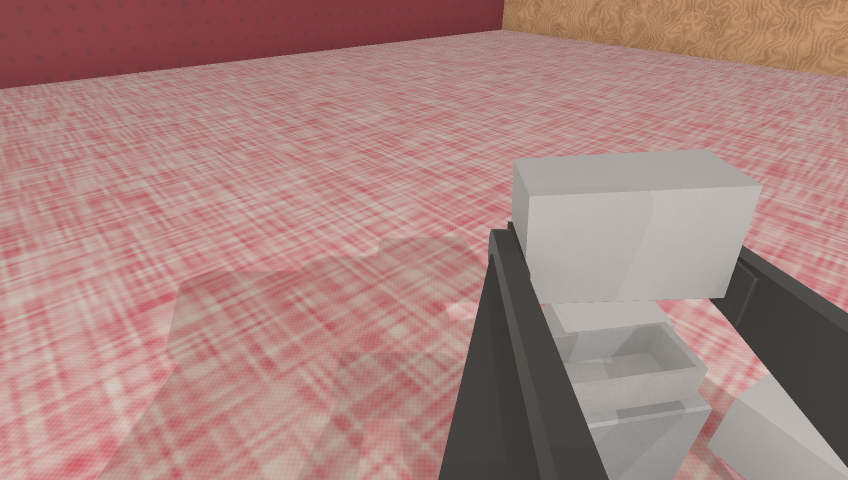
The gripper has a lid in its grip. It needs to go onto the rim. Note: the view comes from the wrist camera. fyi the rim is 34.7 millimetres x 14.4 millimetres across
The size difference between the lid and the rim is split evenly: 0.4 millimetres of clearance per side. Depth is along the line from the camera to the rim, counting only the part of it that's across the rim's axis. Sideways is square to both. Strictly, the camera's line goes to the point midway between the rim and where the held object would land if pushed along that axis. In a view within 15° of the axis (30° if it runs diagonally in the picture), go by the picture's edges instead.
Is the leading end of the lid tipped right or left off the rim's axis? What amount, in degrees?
5° right
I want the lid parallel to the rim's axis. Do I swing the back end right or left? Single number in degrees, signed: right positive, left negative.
5
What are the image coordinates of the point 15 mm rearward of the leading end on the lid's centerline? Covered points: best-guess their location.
(617, 213)
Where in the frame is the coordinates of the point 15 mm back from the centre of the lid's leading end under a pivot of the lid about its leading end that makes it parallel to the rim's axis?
(624, 215)
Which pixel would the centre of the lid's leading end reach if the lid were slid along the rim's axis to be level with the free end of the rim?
(593, 320)
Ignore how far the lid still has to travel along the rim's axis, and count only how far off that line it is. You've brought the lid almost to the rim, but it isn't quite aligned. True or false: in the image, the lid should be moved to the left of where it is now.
False
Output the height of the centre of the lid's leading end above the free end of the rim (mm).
13.4
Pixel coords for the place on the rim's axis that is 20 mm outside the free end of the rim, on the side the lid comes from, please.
(639, 278)
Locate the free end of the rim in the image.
(614, 353)
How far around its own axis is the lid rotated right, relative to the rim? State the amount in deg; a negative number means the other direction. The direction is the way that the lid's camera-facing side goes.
-12
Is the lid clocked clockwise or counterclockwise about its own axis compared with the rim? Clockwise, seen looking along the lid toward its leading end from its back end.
Clockwise
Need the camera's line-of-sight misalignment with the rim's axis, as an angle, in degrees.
49
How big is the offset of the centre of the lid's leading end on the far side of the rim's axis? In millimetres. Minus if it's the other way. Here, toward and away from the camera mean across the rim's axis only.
8.1
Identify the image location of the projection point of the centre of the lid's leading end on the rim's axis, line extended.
(630, 305)
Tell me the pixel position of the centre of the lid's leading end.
(606, 275)
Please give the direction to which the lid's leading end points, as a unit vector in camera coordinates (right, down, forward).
[0.06, 0.86, 0.50]
